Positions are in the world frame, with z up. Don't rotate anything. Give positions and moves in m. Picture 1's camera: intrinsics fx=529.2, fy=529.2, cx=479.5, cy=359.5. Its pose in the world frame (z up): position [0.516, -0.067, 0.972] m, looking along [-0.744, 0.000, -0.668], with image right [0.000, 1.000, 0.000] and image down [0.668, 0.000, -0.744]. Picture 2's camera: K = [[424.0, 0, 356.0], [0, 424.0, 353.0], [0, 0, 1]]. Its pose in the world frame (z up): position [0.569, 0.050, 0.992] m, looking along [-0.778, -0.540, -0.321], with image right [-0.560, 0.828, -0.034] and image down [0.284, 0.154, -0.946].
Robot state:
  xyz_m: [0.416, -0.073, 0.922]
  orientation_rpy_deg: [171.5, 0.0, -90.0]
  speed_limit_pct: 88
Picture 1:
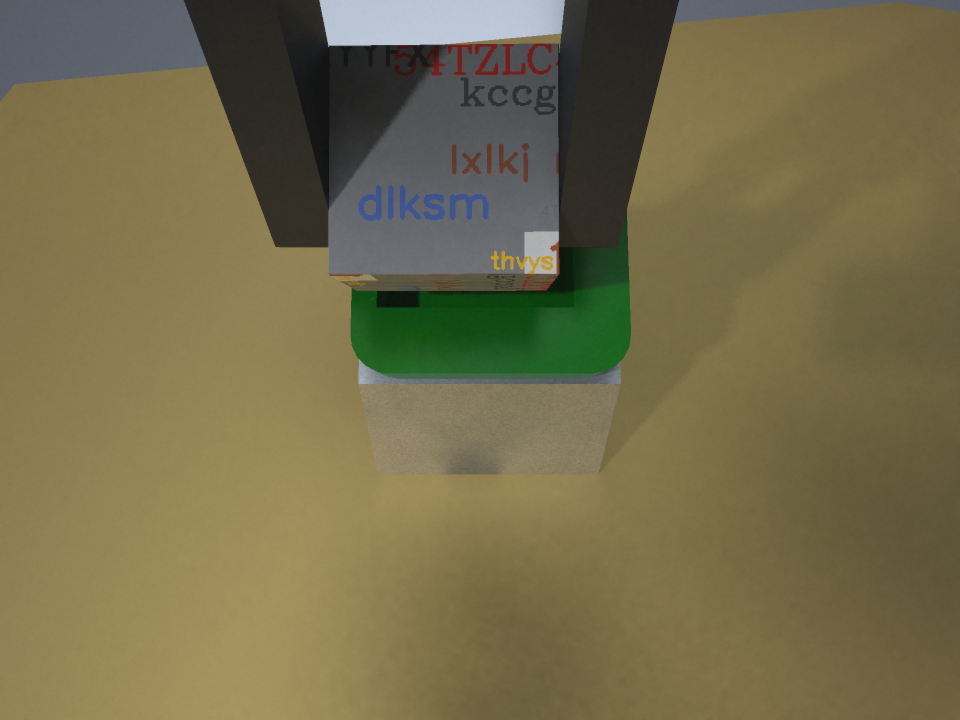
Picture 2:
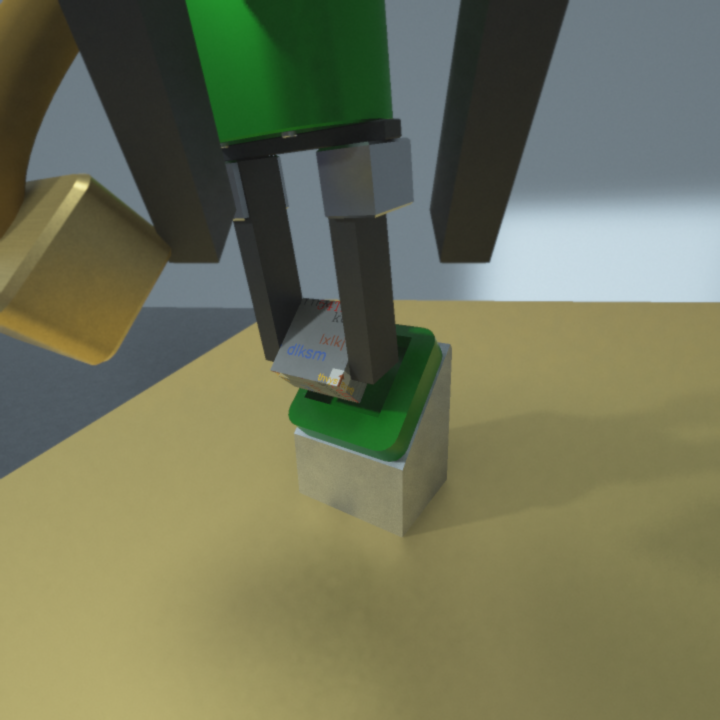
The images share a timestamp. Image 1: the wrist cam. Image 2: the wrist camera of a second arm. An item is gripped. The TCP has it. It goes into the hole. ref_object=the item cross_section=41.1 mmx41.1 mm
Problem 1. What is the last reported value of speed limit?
88%

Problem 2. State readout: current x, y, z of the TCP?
[0.416, -0.073, 0.922]

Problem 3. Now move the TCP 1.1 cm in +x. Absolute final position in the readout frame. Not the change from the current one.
[0.427, -0.073, 0.922]

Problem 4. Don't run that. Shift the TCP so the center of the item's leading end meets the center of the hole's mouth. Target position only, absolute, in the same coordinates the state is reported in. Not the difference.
[0.409, -0.068, 0.915]
